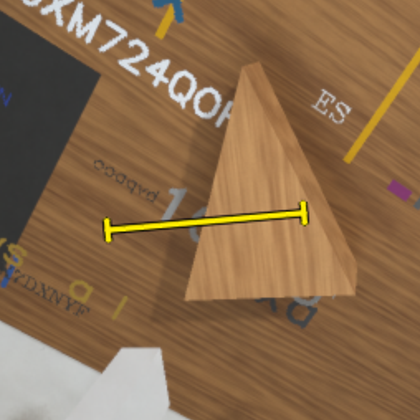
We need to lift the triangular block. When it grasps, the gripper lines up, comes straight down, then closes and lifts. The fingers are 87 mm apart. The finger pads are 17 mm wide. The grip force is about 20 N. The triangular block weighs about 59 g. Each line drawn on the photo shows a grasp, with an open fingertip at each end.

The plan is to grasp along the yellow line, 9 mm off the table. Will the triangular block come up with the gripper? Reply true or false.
false
